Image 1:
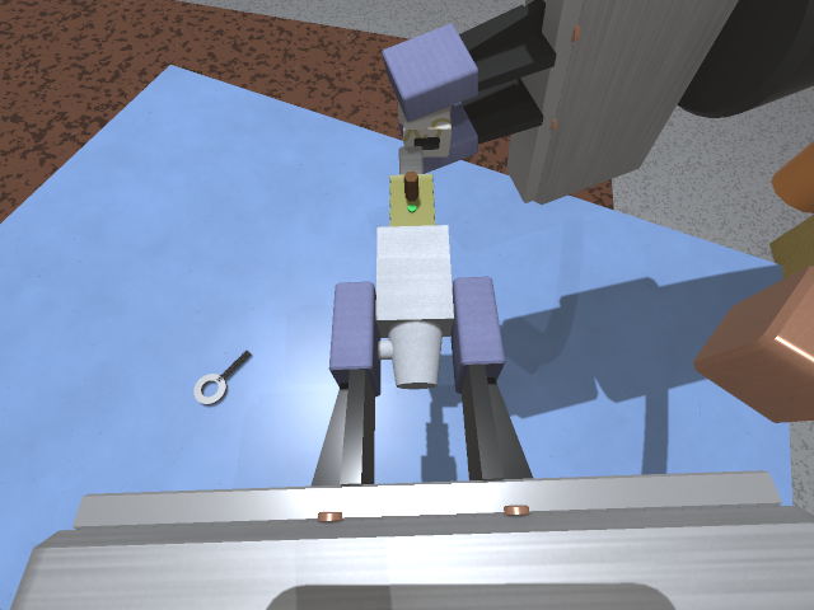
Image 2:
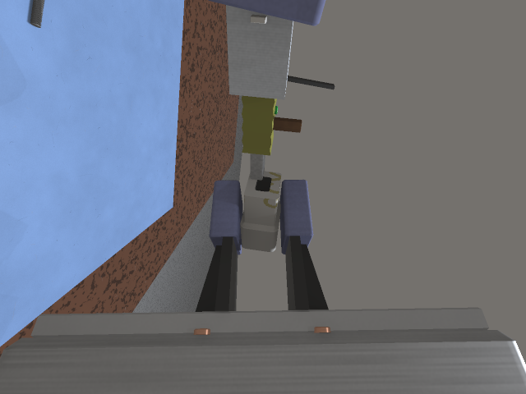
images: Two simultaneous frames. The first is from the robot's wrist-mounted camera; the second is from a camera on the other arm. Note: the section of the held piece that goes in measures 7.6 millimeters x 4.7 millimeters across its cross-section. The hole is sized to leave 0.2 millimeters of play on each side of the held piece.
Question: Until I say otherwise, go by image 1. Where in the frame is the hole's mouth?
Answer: (426, 143)
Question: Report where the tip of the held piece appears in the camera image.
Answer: (410, 151)
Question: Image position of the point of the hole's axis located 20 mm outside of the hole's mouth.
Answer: (430, 195)
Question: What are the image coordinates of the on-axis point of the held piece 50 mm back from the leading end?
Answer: (414, 293)
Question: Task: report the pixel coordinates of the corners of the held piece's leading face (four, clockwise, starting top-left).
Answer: (398, 146), (422, 145), (422, 156), (399, 157)
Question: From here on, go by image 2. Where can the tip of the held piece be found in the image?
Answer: (257, 173)
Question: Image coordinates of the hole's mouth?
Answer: (263, 183)
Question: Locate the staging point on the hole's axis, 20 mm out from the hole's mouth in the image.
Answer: (266, 134)
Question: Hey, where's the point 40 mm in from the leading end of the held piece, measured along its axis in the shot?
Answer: (262, 57)
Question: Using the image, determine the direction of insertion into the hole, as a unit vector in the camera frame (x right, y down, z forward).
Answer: [-0.05, 0.72, 0.69]
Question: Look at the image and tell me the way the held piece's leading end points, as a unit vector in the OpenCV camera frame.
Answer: [-0.05, 0.73, 0.68]
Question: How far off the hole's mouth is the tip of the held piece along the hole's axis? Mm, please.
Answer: 0.2 mm
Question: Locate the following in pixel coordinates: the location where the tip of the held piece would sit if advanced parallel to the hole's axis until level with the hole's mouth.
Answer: (257, 174)
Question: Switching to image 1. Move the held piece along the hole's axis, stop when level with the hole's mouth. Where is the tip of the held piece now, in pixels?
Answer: (410, 151)
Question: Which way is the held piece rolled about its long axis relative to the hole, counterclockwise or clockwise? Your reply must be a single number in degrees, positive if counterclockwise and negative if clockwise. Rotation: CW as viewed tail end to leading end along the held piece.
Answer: 2
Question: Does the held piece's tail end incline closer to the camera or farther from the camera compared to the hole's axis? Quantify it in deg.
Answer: 0°
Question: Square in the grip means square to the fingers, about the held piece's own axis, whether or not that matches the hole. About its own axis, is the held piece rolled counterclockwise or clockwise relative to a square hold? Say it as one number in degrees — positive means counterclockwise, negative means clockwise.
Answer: 0
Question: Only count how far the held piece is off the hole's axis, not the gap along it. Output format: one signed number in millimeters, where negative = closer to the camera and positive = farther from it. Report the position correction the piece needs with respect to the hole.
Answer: -2.8
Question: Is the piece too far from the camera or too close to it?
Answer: Too far from the camera, by 2.8 mm.
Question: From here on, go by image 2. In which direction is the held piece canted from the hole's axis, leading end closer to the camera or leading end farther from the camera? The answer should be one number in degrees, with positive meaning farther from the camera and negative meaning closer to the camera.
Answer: -1
